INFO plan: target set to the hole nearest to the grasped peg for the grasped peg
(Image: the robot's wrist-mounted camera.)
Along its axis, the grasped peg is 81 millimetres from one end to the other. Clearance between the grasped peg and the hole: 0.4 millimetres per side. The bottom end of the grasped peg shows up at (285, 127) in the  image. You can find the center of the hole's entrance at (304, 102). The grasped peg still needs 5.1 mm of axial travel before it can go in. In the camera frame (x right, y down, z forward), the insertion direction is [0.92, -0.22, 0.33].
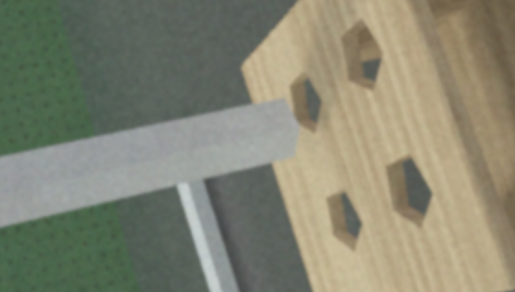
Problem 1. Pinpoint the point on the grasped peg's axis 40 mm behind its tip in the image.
(51, 179)
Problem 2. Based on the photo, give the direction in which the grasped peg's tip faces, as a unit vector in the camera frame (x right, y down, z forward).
[0.92, -0.22, 0.33]
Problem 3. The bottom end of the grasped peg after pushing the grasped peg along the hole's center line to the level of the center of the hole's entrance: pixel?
(311, 121)
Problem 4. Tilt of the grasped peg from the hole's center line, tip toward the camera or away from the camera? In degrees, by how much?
0.0°
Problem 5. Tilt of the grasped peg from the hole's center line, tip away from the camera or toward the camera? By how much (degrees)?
0.0°
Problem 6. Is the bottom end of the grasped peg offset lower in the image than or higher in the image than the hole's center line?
lower
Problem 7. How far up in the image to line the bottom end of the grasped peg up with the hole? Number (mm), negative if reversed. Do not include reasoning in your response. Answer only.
3.3
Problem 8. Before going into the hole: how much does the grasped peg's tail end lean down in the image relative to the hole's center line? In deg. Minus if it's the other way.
0.0
